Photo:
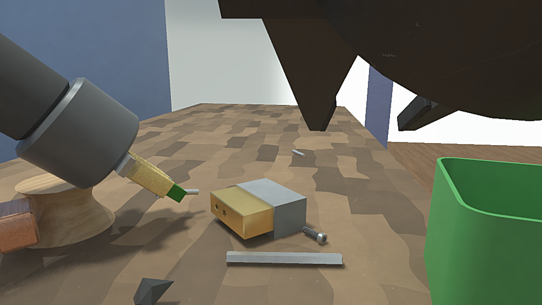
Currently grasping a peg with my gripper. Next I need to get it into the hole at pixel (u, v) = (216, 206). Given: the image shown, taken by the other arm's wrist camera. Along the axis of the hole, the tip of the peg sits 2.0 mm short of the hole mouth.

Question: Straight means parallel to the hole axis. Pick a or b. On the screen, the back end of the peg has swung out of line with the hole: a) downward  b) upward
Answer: b
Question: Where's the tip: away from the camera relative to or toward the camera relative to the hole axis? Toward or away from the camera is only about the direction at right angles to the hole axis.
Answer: away
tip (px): (197, 191)
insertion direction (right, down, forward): [0.82, -0.13, 0.56]
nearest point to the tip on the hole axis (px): (214, 207)
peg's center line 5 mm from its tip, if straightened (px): (193, 192)
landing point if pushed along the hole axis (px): (199, 191)
